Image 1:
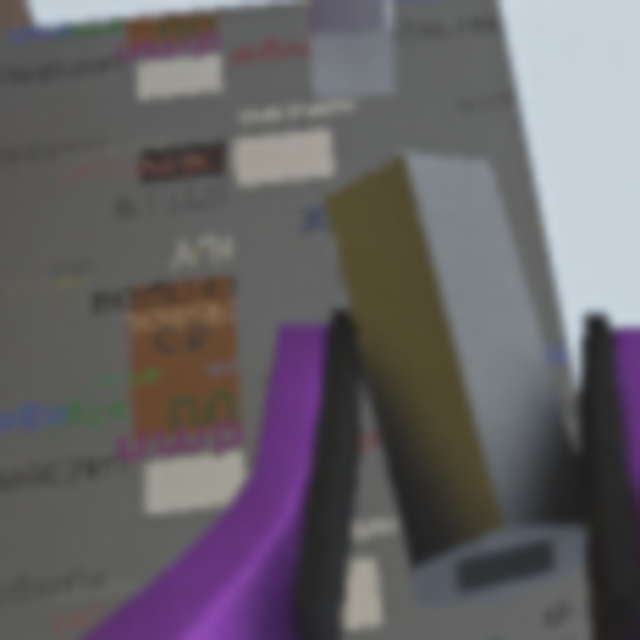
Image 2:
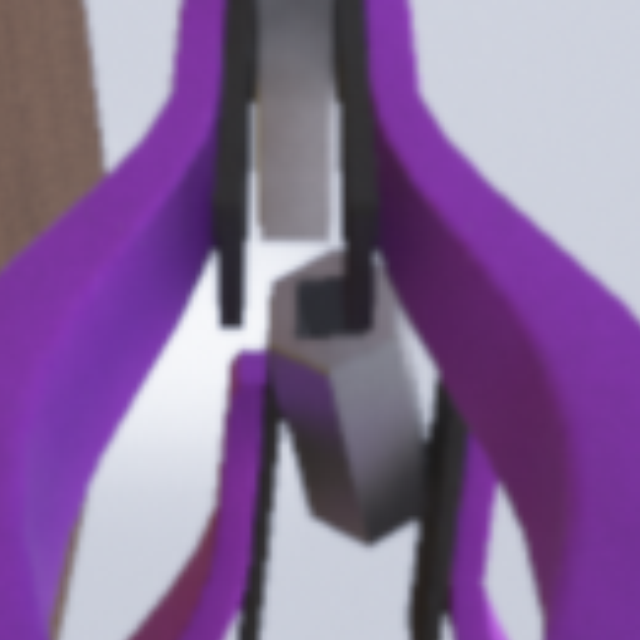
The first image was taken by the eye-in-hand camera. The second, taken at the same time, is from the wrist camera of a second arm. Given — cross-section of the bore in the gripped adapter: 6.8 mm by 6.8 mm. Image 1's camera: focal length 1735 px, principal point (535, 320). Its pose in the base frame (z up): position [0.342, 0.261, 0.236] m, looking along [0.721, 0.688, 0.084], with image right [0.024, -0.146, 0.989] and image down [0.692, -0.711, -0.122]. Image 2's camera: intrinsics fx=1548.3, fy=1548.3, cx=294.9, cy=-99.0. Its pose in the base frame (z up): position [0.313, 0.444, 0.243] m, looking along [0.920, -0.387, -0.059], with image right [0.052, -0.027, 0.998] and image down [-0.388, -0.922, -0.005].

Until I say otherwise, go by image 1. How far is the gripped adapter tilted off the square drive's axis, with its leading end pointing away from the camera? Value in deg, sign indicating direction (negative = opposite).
-12

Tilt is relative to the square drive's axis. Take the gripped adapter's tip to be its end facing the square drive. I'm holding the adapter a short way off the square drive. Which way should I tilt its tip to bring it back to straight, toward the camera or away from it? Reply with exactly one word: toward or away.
away
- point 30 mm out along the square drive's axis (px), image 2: (295, 475)
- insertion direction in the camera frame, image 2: [0.00, -0.89, -0.45]

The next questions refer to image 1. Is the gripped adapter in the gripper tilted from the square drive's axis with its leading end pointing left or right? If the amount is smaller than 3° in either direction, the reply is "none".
left

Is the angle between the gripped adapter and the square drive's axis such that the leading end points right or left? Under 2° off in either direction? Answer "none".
left
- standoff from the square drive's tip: 12.1 mm
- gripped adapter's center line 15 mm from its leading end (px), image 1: (455, 379)
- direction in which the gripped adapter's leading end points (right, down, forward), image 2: [-0.15, -0.78, -0.61]
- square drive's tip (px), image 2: (295, 219)

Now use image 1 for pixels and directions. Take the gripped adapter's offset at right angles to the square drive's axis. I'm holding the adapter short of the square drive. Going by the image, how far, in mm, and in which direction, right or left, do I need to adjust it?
3.2 mm, left

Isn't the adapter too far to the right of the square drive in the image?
Yes
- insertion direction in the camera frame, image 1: [-0.12, -0.76, 0.64]
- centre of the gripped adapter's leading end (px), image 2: (332, 306)
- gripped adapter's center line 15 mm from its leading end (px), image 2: (352, 402)
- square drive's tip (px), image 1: (353, 64)

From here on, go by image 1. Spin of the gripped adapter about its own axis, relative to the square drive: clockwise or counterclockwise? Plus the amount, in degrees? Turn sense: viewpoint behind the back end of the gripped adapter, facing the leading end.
3° counterclockwise
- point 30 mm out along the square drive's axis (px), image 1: (375, 369)
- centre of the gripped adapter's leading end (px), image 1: (408, 202)

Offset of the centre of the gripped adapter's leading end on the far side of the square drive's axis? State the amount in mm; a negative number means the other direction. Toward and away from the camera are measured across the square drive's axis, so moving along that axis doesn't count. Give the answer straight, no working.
3.0
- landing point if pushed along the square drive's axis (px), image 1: (397, 91)
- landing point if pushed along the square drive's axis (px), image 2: (333, 198)

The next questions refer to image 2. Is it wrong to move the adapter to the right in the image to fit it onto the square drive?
Yes

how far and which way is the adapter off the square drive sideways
3.3 mm right

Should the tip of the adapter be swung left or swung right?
It should be swung right.

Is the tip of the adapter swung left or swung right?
It's swung left.
